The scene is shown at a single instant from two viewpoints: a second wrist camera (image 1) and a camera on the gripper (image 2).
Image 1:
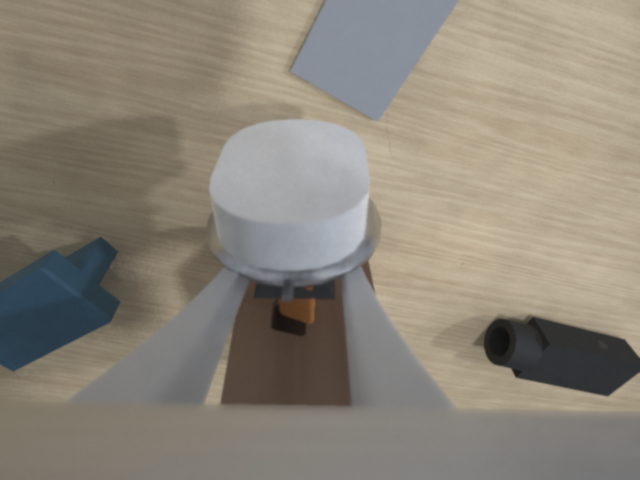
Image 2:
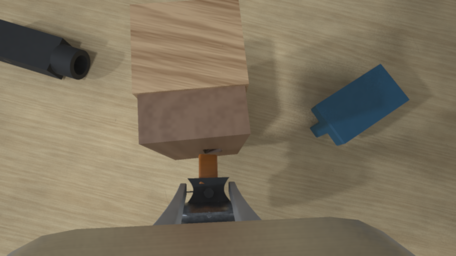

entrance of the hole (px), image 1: [288, 310]
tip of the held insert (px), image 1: [298, 298]
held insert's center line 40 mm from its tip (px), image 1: [293, 194]
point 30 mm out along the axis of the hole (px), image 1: [277, 235]
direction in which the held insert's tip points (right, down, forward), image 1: [-0.01, 0.77, 0.64]
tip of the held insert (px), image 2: [208, 156]
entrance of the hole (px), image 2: [213, 150]
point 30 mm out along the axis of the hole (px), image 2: [217, 202]
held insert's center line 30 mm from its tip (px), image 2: [209, 208]
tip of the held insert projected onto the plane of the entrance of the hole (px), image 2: [207, 151]
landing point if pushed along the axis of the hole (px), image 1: [298, 304]

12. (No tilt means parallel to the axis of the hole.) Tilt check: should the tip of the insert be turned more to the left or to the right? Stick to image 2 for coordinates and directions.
left

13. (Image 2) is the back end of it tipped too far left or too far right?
left

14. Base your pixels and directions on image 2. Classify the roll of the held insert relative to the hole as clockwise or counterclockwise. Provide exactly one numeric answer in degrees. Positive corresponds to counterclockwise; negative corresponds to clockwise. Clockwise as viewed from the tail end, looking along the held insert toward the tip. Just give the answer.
-3

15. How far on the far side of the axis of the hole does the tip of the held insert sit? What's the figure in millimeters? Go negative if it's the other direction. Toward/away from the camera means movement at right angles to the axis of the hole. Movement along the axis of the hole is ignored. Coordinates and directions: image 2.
2.3

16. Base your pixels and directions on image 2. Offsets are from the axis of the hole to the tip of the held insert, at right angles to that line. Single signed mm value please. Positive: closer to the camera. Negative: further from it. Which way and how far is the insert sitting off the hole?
-2.3

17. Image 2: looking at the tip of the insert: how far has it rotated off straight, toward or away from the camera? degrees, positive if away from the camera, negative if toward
+3°

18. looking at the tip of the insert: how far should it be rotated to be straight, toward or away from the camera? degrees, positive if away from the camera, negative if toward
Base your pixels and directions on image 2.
-3°
